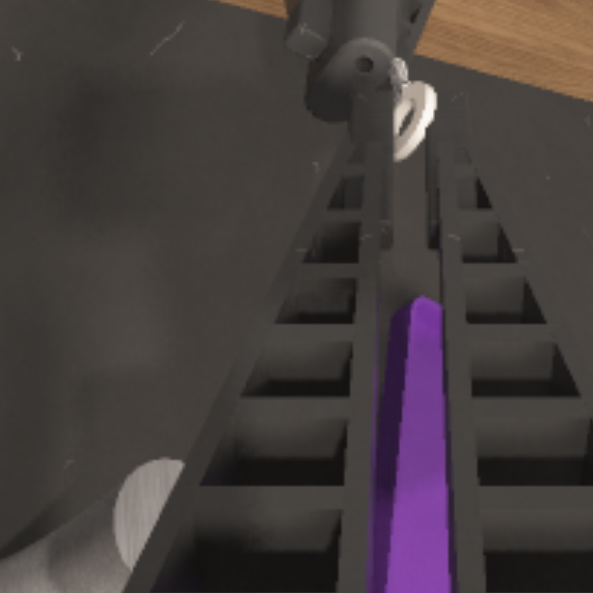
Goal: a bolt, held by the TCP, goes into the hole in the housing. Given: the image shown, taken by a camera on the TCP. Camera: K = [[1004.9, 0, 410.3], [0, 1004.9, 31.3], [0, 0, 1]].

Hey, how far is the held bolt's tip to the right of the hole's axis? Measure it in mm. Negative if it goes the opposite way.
7.4
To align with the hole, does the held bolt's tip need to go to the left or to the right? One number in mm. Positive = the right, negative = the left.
-7.4
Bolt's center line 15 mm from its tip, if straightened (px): [396, 108]
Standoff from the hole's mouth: 0.4 mm
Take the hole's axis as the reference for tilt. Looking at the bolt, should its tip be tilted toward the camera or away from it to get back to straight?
toward
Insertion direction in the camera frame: [0.00, -0.55, 0.83]
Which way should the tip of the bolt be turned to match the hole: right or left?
Right
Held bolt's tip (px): [396, 66]
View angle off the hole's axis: 36 degrees
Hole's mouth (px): [363, 65]
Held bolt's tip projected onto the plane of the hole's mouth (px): [396, 65]
